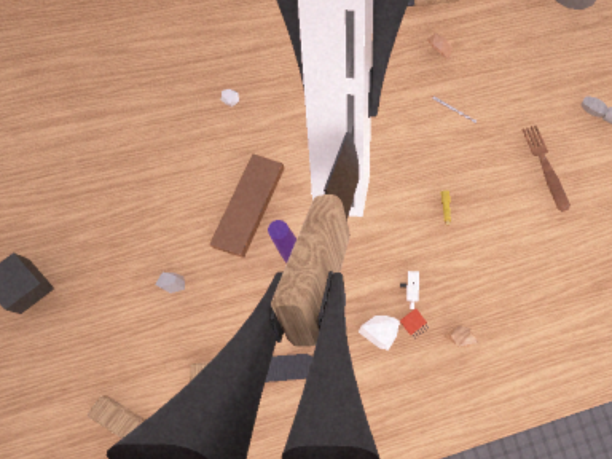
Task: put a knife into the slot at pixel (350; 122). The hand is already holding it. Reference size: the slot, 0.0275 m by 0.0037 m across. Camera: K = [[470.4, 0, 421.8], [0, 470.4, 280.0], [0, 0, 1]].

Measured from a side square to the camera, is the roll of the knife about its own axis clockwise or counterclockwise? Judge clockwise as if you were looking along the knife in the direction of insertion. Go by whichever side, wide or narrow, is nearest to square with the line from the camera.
Counterclockwise
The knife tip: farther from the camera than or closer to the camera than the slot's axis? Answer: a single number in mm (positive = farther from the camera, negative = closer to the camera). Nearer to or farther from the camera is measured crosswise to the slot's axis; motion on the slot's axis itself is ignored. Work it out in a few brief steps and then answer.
Tip at (355, 148), slot at (350, 122)
Gap along the axis ≈ 1.1 mm
Pushed straight in, it lands at (355, 147)
Its miss has a component of 22.1 px farther from the camera
Scale that way ≈ 1.88 px/mm
Offset = 22.1 / 1.88 = 11.8 mm
So: 11.8
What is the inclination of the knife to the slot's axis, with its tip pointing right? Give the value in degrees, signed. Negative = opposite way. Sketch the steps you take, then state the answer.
Tip at (355, 148)
50 mm back along its center line: (336, 203)
If it were straight, that would be at (341, 204)
The difference has a component of 4.8 px left
At about 2.43 px/mm, that's 4.8 / 2.43 = 2.0 mm
Its back end leans asin(2.0 / 50) = 2° that way, so its tip points right
So: 2
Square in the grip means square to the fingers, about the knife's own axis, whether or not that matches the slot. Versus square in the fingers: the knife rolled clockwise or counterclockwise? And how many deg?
Counterclockwise, 7°
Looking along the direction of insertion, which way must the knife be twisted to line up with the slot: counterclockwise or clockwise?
clockwise
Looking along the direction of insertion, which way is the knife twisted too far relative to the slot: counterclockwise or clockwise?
counterclockwise
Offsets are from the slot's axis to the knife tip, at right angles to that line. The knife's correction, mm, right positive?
-5.4 mm
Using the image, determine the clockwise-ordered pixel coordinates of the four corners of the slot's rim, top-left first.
(346, 93), (354, 94), (354, 149), (347, 148)
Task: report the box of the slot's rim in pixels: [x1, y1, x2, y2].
[346, 93, 354, 149]
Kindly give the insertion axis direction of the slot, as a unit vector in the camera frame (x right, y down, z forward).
[0.01, -0.67, 0.74]
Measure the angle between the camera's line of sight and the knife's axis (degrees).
29°
